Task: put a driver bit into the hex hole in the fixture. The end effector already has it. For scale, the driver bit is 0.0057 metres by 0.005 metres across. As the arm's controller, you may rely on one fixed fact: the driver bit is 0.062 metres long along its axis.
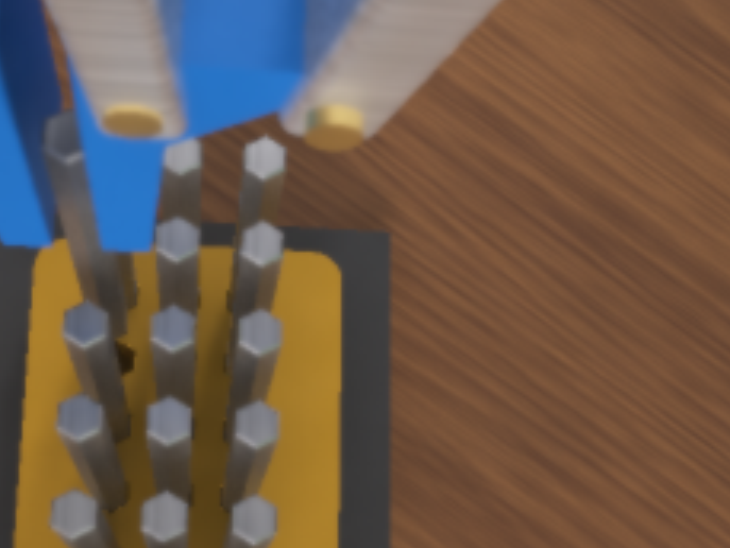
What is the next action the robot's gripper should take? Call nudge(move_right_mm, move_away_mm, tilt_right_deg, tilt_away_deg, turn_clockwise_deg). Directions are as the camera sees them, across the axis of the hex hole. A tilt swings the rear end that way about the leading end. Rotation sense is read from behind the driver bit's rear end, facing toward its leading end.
nudge(0.0, 0.0, 0, 0, 0)
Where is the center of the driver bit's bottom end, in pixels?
(110, 324)
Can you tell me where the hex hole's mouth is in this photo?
(117, 359)
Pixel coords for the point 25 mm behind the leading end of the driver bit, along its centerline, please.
(97, 266)
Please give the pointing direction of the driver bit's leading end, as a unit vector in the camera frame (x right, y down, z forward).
[-0.10, 0.21, 0.97]
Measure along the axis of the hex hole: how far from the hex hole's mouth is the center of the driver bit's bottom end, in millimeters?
19.2 mm
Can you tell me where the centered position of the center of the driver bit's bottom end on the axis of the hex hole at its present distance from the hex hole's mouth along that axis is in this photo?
(110, 324)
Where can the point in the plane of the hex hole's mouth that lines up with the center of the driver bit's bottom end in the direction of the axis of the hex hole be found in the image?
(118, 359)
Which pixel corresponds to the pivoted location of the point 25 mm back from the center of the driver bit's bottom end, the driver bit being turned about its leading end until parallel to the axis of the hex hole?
(97, 265)
